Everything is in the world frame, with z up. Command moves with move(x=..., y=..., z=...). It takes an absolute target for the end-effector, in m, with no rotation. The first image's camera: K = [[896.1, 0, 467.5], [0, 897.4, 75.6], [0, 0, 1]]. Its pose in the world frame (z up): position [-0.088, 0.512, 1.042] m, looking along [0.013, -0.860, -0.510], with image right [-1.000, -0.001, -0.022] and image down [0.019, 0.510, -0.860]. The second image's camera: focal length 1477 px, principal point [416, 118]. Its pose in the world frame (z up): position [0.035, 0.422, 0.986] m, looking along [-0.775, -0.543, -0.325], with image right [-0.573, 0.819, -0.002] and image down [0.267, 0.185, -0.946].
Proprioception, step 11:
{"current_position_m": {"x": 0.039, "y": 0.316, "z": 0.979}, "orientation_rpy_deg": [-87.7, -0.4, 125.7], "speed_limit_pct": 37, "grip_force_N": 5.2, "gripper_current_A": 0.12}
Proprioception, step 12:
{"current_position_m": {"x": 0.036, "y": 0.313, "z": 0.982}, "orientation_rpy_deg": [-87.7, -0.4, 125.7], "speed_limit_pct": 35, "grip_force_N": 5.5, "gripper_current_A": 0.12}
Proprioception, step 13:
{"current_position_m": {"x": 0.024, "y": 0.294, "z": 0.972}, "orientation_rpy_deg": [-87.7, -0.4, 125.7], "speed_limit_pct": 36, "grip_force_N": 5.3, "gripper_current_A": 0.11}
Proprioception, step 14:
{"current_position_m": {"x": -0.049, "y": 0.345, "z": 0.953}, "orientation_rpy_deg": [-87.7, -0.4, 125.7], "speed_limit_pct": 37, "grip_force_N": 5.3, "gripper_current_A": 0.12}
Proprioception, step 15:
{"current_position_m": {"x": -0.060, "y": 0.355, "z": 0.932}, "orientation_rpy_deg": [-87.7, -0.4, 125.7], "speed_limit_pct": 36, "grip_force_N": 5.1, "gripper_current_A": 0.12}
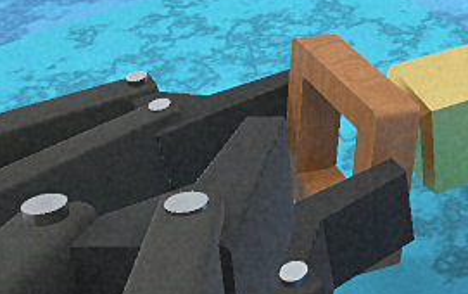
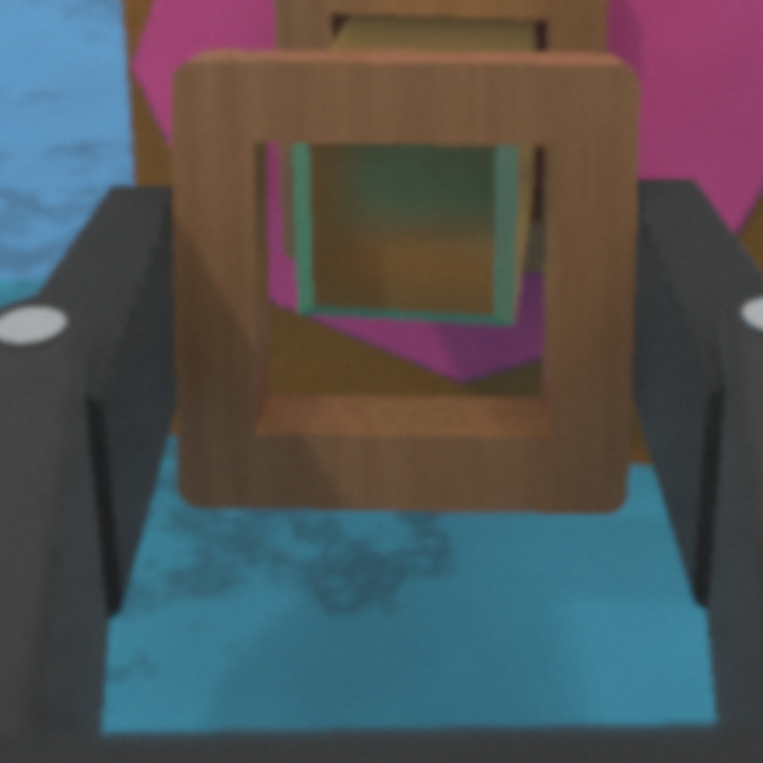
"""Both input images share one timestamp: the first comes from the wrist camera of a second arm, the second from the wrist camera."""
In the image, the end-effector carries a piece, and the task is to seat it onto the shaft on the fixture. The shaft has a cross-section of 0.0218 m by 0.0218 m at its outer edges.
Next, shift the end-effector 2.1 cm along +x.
move(x=-0.039, y=0.355, z=0.932)
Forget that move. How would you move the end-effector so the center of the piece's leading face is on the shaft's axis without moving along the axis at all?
move(x=-0.059, y=0.353, z=0.931)
